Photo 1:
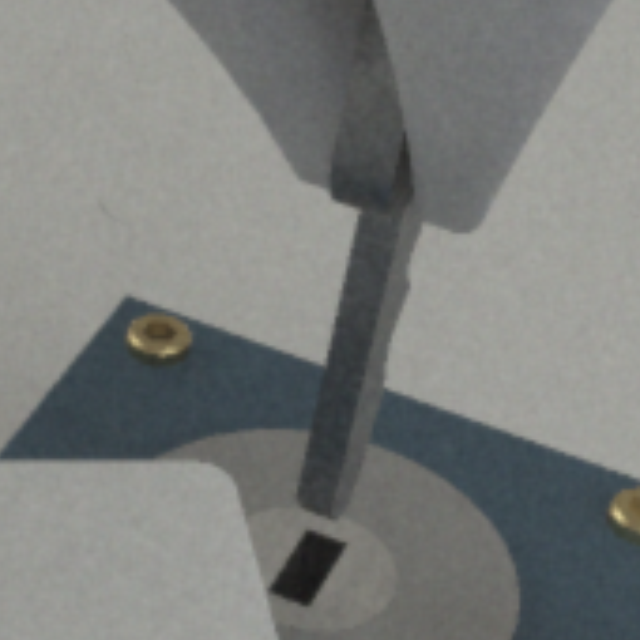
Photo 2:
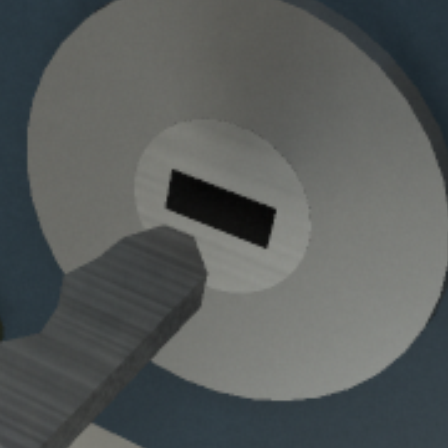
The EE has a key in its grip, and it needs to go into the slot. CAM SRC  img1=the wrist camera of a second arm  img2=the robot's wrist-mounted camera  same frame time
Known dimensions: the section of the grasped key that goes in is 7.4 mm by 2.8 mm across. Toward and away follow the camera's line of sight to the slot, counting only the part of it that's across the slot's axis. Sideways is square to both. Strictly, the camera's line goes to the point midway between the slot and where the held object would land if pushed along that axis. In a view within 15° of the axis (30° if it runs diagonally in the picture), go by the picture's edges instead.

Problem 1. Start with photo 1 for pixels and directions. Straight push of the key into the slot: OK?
Yes. It's lined up and straight, so guide it straight in.
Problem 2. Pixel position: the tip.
[325, 506]
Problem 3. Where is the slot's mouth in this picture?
[307, 568]
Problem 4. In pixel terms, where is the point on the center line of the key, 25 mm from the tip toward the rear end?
[395, 212]
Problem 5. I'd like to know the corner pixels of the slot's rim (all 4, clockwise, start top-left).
[307, 528], [348, 544], [308, 608], [266, 592]
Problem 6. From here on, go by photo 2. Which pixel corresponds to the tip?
[175, 247]
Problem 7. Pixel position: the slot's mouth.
[219, 208]
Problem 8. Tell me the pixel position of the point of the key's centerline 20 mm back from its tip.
[12, 408]
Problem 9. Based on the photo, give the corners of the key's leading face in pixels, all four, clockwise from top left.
[164, 224], [194, 236], [187, 270], [158, 257]
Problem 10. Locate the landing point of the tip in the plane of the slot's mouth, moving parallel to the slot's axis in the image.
[218, 205]
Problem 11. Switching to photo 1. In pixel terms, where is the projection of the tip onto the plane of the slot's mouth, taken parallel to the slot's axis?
[310, 567]
